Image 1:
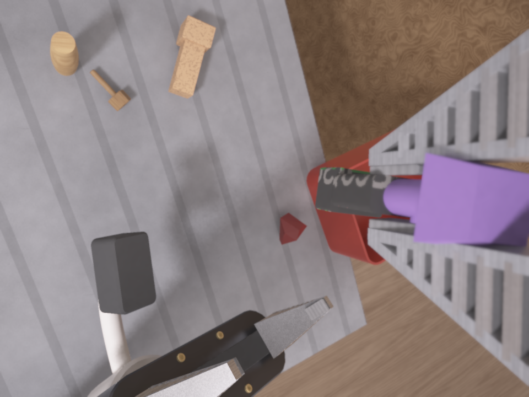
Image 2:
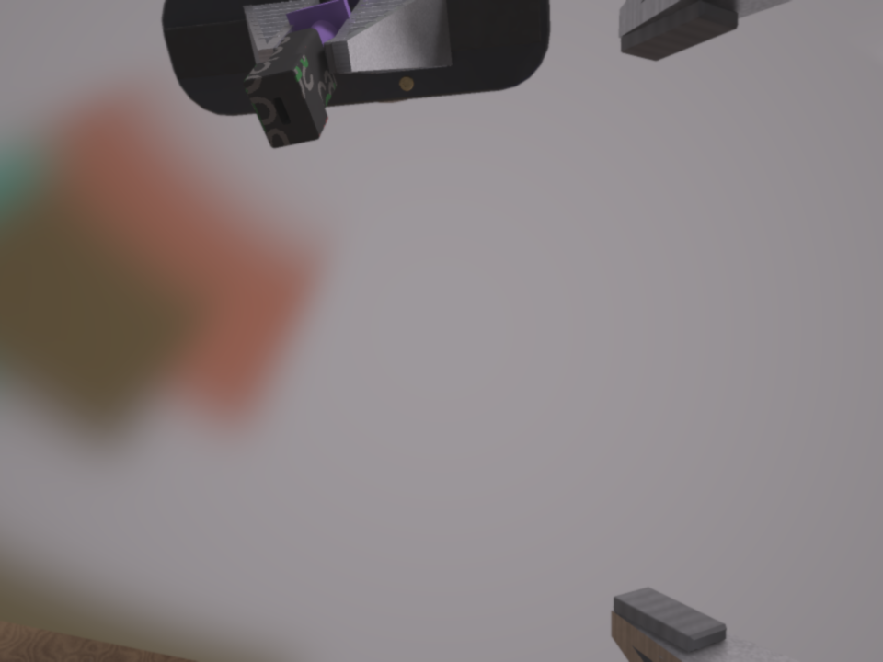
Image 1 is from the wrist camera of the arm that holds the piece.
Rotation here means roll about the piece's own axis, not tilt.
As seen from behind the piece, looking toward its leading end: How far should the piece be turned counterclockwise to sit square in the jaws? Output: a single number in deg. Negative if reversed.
7
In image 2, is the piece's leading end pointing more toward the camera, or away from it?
Toward
